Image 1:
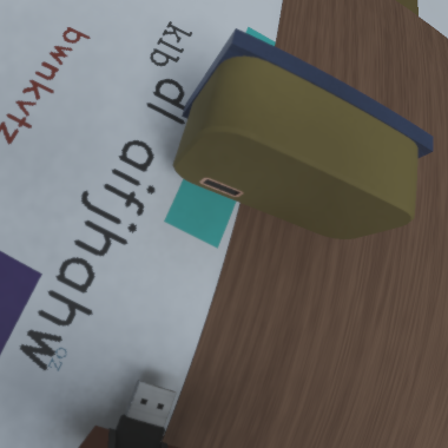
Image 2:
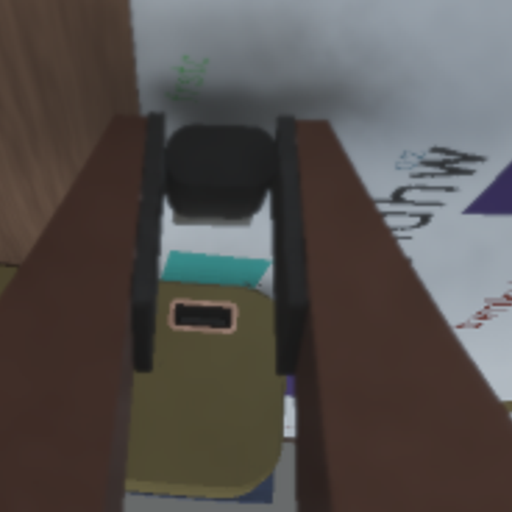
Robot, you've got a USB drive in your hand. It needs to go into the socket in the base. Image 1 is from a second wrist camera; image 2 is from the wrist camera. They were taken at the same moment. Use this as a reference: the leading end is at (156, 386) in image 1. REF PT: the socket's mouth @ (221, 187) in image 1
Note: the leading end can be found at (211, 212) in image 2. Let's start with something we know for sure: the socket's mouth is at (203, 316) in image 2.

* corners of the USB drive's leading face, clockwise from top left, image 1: (137, 379), (173, 390), (176, 392), (139, 381)
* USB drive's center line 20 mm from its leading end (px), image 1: (134, 444)
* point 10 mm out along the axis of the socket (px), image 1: (213, 215)
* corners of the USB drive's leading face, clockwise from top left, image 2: (172, 197), (250, 199), (250, 227), (171, 224)
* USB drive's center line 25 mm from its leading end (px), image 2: (219, 166)
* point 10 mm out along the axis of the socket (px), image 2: (204, 305)
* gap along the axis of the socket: 67.4 mm
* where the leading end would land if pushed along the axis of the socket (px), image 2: (203, 316)
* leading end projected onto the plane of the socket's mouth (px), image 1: (221, 187)
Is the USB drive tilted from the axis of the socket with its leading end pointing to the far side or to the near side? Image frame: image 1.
far side
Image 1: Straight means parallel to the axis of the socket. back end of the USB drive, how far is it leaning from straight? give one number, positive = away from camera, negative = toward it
-6°
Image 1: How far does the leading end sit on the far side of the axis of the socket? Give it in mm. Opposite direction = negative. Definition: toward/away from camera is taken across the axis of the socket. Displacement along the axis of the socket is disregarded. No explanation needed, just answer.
0.0
